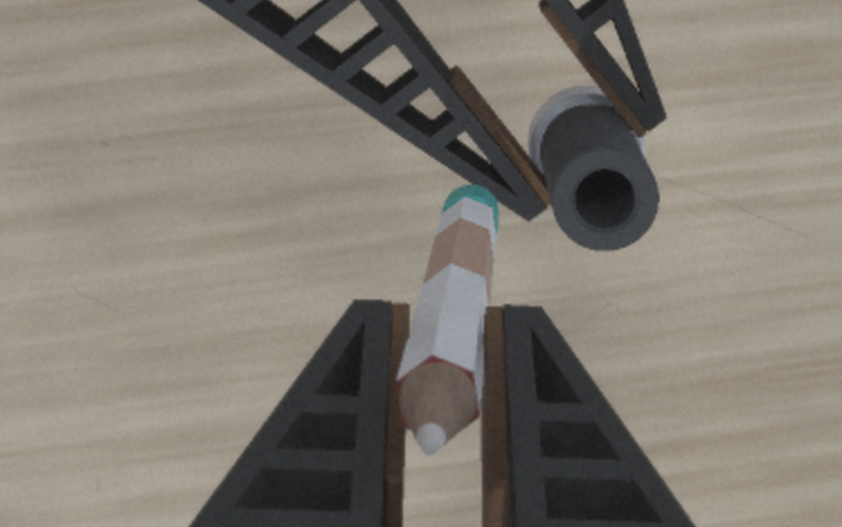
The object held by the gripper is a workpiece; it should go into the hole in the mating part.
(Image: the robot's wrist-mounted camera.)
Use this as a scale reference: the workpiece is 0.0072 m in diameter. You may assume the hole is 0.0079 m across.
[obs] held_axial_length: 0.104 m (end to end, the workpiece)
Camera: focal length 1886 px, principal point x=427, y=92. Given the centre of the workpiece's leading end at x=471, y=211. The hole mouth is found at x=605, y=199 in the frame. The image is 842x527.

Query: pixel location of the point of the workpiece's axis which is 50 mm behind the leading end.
x=456, y=293
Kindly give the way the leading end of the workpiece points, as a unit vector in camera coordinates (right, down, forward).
[0.05, -0.10, 0.99]
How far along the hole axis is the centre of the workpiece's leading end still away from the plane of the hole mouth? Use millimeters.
Unclear when looking along the axis: roughly 0 to 22 mm. A look from the side would settle it.
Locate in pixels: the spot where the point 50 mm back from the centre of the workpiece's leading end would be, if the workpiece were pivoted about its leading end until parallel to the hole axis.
x=476, y=324
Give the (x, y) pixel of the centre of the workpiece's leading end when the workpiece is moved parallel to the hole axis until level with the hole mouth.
x=470, y=198
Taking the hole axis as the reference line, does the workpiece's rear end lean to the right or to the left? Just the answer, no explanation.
Left
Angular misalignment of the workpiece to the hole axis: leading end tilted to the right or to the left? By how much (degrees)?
Right, 2°
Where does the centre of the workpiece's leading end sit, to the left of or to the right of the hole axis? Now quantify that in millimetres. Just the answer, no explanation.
Left, 18 mm
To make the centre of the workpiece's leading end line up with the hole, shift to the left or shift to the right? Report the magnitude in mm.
Right, 18 mm
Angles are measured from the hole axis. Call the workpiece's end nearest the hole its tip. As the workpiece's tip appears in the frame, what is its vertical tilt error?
Tip tilted down
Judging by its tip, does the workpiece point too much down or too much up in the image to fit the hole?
down
